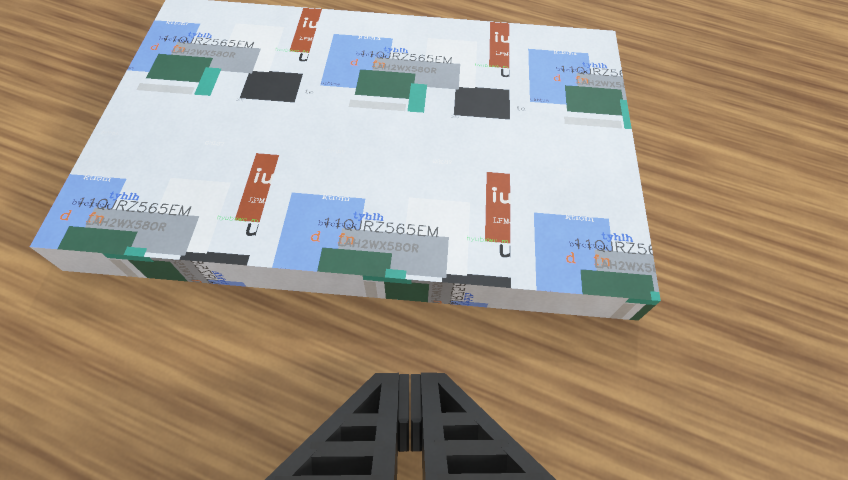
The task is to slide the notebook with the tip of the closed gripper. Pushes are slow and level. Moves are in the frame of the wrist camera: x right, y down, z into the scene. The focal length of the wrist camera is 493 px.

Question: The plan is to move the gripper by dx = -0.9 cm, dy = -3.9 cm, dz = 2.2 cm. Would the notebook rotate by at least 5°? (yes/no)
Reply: no

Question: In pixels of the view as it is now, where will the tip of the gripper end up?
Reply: (377, 212)

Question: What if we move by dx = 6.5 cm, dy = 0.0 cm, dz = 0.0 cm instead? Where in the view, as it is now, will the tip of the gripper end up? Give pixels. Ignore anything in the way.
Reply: (714, 387)

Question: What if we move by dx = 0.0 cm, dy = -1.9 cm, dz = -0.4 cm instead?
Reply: (409, 301)
